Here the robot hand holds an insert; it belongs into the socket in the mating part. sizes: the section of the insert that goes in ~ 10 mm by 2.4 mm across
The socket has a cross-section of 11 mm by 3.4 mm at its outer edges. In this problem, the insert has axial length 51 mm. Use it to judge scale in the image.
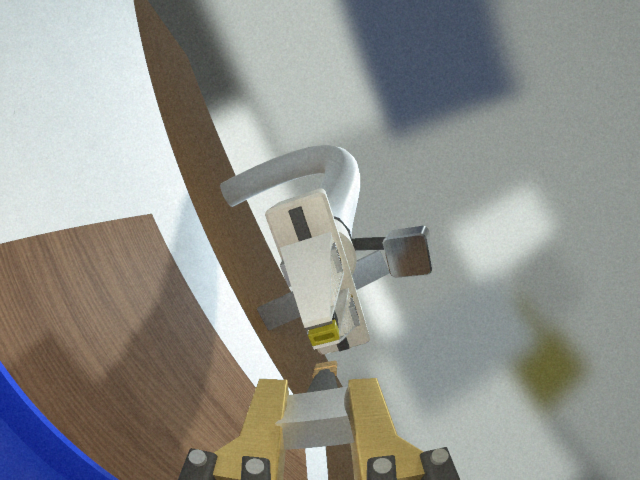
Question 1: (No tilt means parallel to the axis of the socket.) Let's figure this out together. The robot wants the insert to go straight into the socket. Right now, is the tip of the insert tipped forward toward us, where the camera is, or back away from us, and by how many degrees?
Back away from us, 16 degrees.
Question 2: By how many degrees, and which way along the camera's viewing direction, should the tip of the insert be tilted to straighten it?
16° toward the camera
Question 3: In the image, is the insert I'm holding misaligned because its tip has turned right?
Yes
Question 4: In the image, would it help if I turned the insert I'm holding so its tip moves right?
No
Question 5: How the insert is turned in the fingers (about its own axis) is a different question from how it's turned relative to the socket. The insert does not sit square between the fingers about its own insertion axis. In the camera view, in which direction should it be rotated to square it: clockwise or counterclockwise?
Clockwise
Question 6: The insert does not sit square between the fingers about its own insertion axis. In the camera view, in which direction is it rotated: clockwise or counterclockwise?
Counterclockwise
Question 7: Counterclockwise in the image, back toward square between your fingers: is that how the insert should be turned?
No
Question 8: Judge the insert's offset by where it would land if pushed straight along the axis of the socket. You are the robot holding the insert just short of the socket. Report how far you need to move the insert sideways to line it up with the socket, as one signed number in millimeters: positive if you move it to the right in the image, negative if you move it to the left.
-1 mm
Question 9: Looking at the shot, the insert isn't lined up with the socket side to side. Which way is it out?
Right
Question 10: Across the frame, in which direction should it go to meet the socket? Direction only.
left
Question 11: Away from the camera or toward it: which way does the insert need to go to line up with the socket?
away
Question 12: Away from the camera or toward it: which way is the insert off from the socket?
toward
